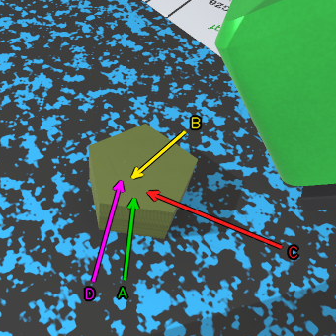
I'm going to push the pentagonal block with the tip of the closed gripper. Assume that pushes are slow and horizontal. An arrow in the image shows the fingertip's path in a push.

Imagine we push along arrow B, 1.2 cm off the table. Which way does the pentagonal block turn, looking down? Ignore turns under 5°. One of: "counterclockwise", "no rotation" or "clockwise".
counterclockwise
